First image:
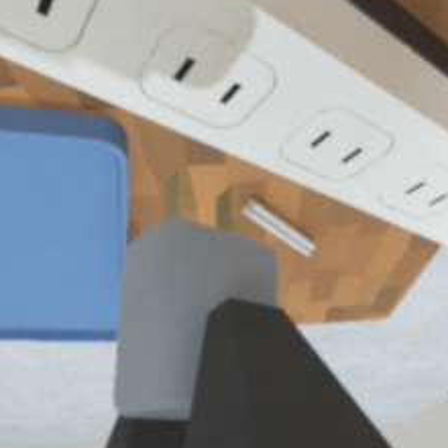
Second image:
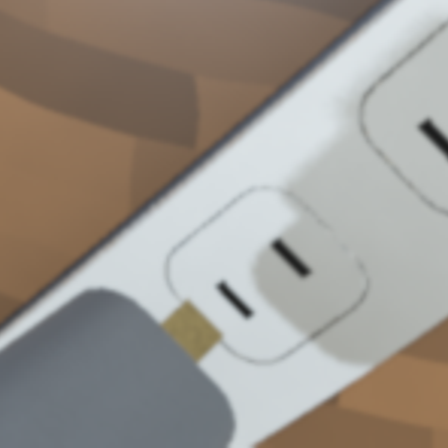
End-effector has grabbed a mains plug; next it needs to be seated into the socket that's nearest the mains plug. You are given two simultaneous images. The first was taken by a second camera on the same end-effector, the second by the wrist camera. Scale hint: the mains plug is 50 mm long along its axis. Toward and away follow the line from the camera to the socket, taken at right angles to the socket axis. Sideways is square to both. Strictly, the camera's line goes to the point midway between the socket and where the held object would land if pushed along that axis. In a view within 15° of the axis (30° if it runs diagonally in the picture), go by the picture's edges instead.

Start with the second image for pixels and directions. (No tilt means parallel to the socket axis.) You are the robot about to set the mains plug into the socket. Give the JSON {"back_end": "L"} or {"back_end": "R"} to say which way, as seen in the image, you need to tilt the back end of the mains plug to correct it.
{"back_end": "R"}
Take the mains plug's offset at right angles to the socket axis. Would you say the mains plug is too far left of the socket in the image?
Yes
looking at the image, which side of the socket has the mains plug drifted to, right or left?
left
